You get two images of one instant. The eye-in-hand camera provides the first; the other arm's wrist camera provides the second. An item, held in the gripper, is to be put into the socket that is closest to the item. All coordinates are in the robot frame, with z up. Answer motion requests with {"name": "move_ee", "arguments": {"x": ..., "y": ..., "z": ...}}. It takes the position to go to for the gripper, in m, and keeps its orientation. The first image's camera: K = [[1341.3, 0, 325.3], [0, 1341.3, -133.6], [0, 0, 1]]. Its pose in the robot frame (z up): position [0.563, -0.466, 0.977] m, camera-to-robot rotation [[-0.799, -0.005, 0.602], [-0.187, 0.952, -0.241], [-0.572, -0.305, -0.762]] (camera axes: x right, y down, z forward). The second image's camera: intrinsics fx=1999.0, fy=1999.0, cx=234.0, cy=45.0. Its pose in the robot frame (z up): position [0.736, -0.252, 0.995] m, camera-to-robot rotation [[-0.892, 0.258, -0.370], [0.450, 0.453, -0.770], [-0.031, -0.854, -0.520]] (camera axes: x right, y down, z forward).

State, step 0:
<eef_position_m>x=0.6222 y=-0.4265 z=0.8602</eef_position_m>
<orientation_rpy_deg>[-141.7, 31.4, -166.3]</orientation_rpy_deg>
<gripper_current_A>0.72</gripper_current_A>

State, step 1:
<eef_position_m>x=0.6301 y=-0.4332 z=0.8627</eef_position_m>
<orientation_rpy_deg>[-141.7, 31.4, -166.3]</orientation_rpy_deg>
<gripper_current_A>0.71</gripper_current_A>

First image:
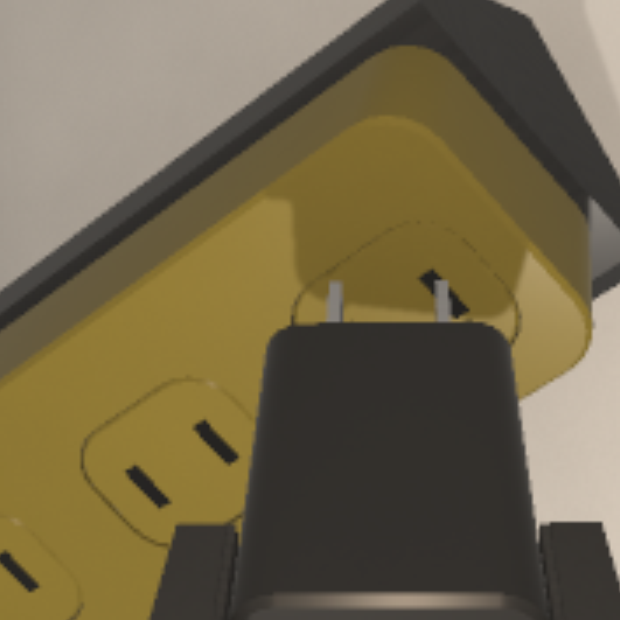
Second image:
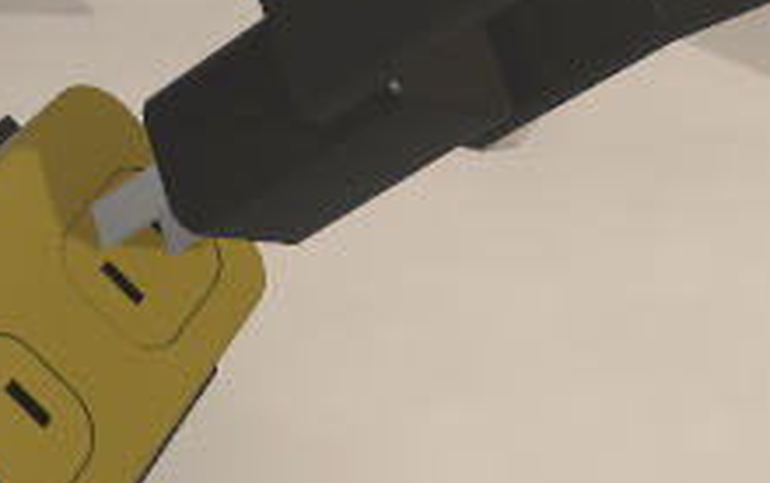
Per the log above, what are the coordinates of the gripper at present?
x=0.6301 y=-0.4332 z=0.8627
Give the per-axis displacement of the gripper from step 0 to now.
x=0.0079 y=-0.0067 z=0.0025
